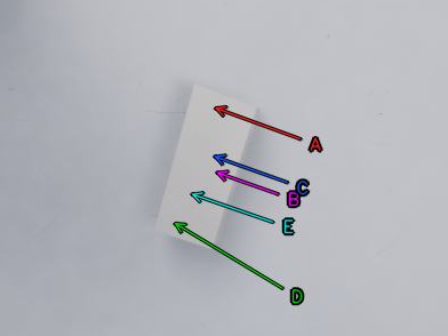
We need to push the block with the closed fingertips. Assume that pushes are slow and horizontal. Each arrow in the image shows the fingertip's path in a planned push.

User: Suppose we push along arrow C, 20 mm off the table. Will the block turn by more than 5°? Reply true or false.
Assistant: true
